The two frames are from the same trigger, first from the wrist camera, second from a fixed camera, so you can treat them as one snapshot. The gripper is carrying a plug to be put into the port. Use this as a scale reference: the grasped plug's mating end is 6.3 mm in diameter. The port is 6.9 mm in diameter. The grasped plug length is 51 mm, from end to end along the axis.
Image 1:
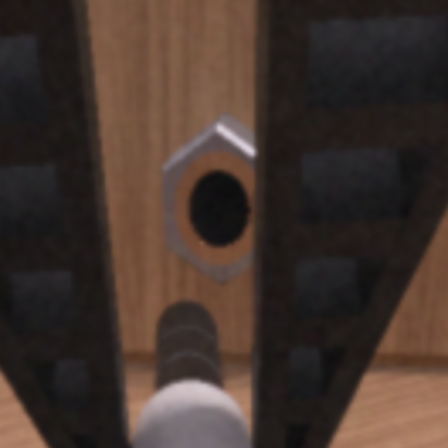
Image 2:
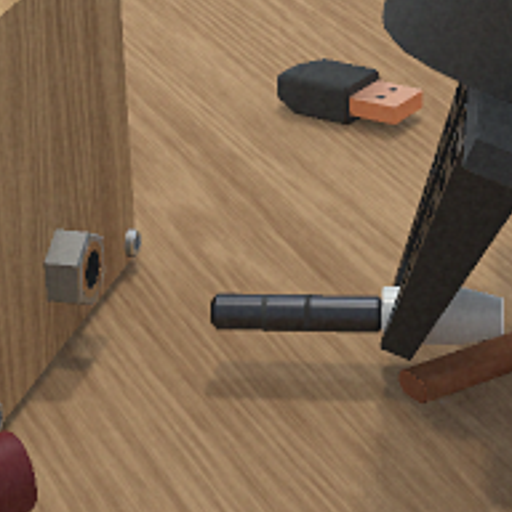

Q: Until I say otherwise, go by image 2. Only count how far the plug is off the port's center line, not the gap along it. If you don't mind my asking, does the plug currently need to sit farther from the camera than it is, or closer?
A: closer
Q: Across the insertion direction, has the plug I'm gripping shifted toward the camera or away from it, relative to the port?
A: It has shifted away from the camera.
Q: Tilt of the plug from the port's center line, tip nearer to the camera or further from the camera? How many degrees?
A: 9° nearer
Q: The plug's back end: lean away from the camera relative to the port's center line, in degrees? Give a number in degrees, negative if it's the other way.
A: +9
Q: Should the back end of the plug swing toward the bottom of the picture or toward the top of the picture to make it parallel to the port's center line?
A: Down
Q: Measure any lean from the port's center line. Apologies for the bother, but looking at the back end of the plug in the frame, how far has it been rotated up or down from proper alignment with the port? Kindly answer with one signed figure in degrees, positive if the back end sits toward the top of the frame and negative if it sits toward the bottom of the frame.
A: +5°
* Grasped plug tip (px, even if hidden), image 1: (186, 334)
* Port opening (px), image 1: (219, 209)
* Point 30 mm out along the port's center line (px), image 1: (173, 289)
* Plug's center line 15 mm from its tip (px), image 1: (188, 386)
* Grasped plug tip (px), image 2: (212, 311)
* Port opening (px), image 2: (92, 269)
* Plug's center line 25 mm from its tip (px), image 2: (354, 314)
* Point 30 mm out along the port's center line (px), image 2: (254, 285)
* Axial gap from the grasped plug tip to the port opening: 22.1 mm
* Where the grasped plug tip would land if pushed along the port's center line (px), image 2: (93, 299)
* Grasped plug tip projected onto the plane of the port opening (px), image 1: (217, 272)
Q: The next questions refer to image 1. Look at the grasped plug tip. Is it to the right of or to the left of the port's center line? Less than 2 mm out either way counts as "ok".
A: ok
